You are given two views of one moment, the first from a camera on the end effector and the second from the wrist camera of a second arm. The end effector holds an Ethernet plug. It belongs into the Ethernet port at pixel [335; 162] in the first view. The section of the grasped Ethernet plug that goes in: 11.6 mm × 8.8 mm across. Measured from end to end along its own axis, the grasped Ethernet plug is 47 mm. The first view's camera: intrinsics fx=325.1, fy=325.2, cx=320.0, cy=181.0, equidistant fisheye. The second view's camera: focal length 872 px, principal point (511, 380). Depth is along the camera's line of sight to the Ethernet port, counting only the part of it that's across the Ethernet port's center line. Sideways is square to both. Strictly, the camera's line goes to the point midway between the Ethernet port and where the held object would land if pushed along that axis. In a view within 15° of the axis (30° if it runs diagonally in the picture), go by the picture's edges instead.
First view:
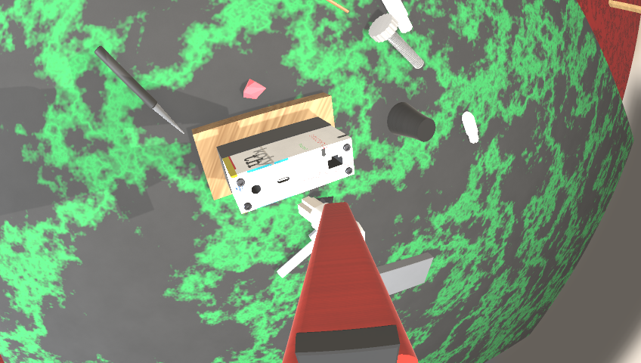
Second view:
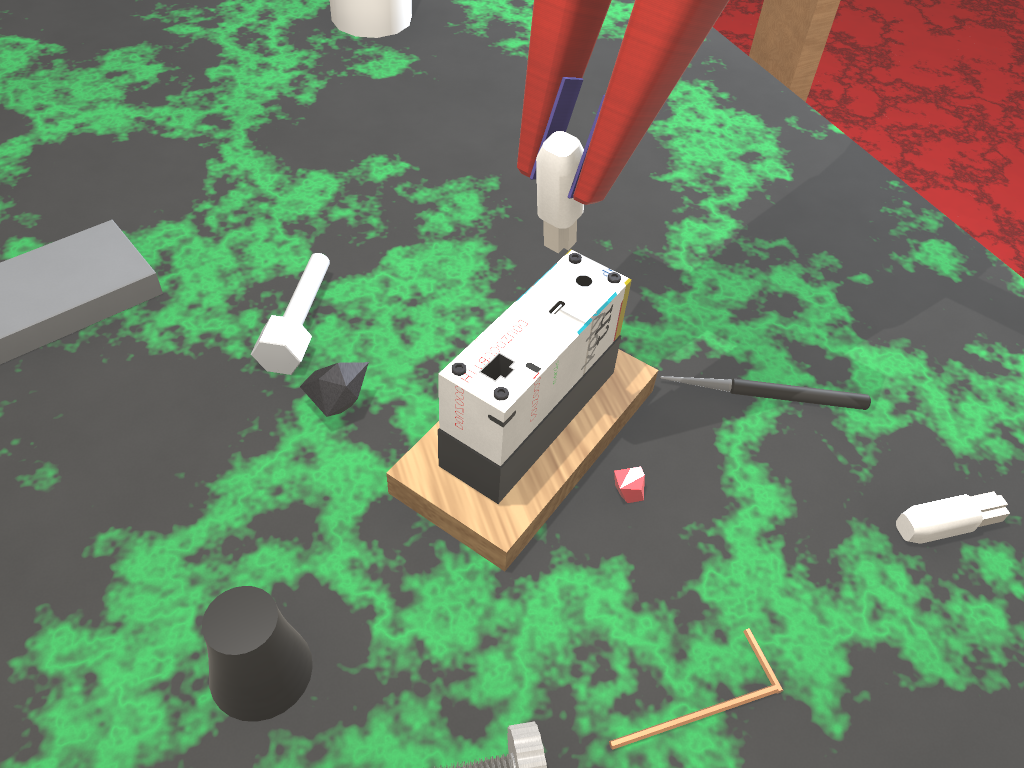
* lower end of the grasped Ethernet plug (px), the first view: (306, 205)
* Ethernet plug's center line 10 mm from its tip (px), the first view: (315, 211)
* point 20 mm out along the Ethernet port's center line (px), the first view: (348, 173)
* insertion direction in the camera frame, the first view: [-0.43, -0.42, 0.80]
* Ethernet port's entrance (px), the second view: (497, 366)
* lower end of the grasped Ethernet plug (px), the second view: (560, 240)
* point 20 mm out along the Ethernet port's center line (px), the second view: (499, 329)
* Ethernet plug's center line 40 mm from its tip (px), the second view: (561, 160)
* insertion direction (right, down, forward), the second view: [-0.05, 0.65, 0.75]
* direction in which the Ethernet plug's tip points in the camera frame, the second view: [0.04, 0.52, 0.85]
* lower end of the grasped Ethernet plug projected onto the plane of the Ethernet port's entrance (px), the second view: (552, 308)
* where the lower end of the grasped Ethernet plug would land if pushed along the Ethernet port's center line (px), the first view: (286, 180)

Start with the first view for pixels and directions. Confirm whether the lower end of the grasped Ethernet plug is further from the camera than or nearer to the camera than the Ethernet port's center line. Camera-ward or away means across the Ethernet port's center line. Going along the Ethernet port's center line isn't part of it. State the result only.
nearer

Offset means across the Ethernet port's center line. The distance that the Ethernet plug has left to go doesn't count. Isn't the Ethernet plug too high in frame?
No

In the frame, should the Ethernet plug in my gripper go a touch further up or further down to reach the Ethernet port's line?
up

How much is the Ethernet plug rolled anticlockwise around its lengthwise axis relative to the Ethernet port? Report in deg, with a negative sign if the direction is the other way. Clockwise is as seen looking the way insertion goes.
-1.6

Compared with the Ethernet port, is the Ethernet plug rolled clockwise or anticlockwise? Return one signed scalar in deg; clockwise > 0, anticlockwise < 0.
1.6

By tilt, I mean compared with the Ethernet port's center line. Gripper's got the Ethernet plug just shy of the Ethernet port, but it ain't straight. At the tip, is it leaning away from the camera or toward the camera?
Toward

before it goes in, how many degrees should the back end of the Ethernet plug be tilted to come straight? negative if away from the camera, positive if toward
+4.6°

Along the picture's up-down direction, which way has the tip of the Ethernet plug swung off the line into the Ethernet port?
Downward

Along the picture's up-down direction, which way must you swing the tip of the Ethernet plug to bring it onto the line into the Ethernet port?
Upward

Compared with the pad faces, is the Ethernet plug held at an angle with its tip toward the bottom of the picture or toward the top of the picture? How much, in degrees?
down, 1.5 degrees
